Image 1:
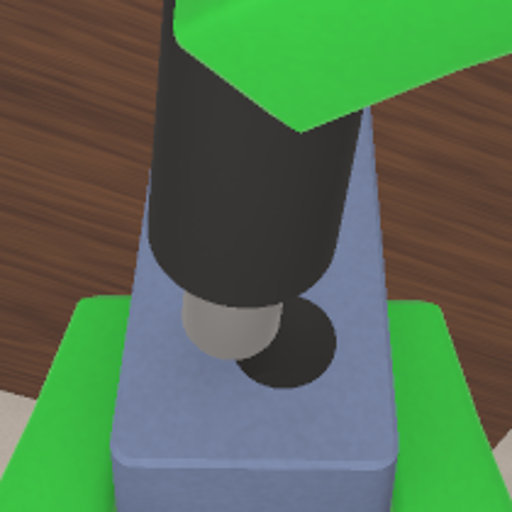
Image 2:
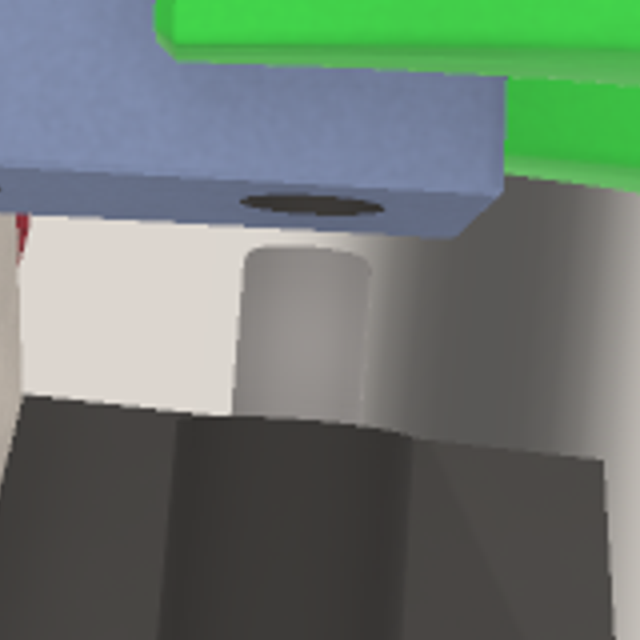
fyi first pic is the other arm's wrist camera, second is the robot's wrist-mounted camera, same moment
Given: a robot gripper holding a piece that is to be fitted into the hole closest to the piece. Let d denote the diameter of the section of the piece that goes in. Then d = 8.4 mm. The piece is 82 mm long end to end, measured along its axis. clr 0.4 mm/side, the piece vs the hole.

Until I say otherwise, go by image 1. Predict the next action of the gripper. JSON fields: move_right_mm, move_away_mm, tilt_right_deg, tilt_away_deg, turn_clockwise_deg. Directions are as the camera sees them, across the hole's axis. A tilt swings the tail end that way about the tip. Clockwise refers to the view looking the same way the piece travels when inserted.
{"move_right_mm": 4.6, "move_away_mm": 0.0, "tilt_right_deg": -5, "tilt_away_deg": -1, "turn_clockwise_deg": 0}
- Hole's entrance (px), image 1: (283, 339)
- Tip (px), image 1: (230, 318)
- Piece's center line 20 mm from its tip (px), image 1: (253, 147)
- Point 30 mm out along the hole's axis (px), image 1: (293, 81)
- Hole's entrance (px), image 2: (312, 205)
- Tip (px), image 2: (308, 258)
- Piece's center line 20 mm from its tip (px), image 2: (284, 572)
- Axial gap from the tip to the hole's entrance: 2.9 mm
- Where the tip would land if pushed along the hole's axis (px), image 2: (310, 214)
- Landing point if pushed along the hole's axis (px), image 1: (230, 339)
